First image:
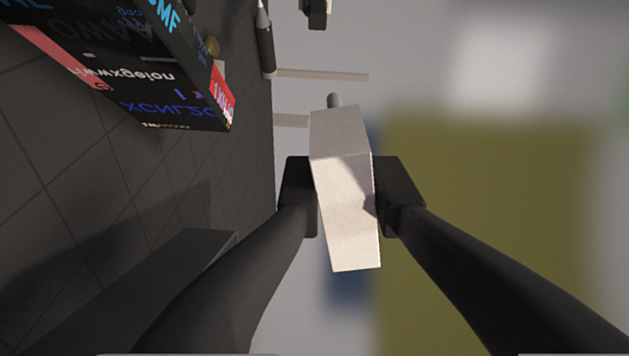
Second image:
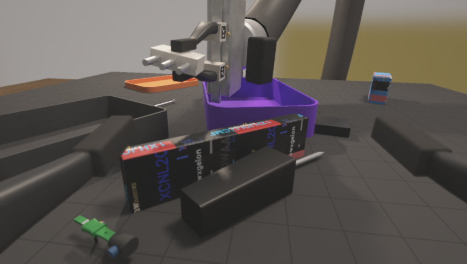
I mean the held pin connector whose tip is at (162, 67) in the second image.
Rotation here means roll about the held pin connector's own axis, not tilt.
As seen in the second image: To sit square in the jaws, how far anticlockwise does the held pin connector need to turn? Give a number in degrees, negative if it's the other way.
10
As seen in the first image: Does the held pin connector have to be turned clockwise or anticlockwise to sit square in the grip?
Clockwise
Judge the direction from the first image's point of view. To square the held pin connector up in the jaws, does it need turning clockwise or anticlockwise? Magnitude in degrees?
10° clockwise
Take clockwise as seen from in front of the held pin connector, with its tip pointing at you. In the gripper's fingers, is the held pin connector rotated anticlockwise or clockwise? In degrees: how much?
10° clockwise
